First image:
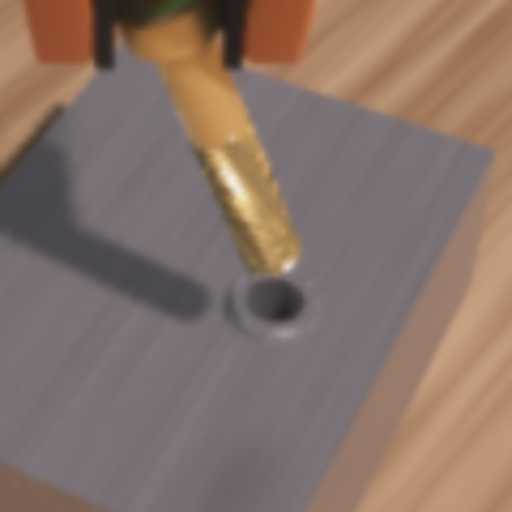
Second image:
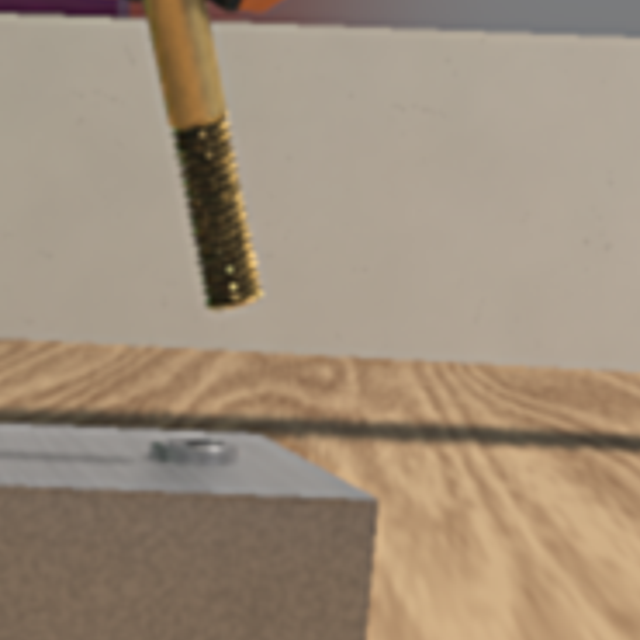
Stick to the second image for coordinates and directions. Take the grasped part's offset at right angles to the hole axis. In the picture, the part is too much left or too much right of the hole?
Too much right
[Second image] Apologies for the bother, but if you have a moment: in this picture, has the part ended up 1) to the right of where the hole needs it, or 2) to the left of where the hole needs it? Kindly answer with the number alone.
1
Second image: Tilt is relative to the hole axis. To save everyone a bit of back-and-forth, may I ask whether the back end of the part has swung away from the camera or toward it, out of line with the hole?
Toward
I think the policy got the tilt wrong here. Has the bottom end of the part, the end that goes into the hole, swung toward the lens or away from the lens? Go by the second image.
away
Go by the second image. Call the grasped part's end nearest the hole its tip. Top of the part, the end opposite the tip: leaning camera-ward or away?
Camera-ward
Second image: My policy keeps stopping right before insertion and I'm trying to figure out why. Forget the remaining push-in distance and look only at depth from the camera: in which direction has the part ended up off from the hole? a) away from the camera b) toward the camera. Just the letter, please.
b
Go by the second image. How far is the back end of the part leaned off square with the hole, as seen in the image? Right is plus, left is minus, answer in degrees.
-15.8°
